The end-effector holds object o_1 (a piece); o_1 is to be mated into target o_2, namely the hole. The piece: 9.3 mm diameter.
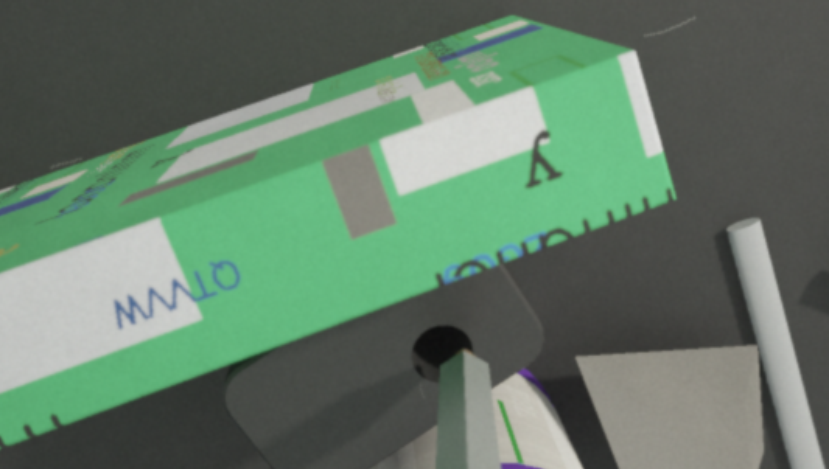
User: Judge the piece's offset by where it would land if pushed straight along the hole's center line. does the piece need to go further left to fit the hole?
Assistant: yes

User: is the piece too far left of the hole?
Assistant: no

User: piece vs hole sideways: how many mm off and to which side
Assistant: 4.0 mm, right

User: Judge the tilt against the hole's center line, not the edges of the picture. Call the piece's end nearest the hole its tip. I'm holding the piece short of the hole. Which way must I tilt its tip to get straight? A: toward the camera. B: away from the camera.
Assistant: A

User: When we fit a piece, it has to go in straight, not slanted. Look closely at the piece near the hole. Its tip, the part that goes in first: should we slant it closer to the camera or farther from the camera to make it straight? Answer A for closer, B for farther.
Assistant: A

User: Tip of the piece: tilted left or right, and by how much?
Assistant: Right by 5°

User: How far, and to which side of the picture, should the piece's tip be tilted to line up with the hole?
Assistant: 5° to the left

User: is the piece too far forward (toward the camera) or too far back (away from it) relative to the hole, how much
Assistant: too far forward, 0.7 mm
